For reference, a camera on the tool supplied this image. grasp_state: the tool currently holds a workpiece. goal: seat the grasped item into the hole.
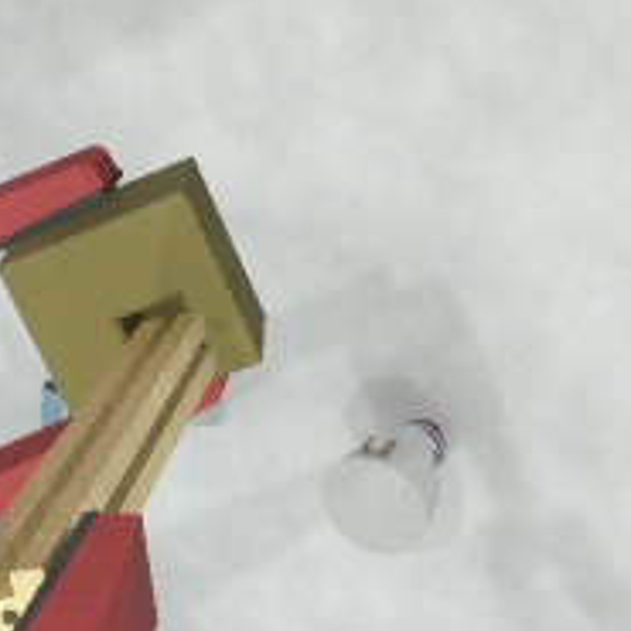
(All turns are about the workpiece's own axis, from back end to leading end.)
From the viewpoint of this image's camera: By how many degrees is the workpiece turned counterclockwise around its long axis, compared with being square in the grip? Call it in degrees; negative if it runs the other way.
+7.3

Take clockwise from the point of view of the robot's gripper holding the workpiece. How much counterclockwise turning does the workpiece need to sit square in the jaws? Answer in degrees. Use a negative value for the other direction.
-7.3
